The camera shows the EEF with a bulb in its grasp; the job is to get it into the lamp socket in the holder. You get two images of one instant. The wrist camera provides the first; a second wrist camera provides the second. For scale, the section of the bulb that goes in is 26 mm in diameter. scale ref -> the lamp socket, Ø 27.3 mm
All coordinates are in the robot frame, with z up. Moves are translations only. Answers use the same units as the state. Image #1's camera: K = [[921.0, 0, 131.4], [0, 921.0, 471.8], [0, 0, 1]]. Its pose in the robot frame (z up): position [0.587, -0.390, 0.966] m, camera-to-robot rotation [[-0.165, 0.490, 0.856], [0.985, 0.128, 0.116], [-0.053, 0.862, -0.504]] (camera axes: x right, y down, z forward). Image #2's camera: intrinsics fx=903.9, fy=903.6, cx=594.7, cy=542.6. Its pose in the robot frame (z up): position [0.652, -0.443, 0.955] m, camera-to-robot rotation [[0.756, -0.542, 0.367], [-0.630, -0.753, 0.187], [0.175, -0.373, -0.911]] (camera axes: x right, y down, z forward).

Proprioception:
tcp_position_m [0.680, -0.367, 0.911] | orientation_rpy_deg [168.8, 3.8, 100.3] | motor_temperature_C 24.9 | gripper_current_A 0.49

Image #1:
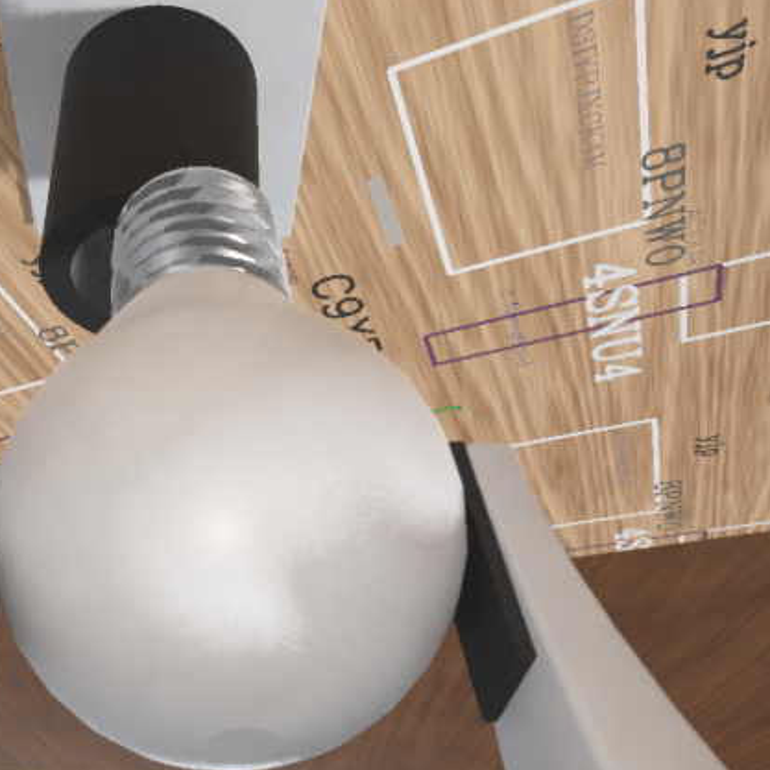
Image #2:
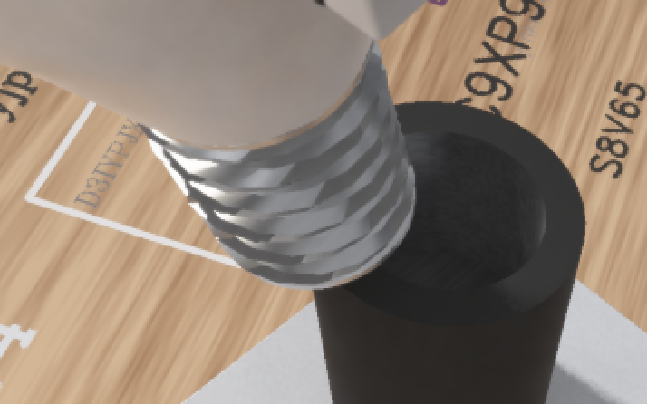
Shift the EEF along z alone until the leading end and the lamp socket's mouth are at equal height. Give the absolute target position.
[0.680, -0.367, 0.905]
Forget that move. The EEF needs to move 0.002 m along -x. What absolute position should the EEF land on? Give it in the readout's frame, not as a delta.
[0.678, -0.367, 0.911]
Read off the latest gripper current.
0.49 A
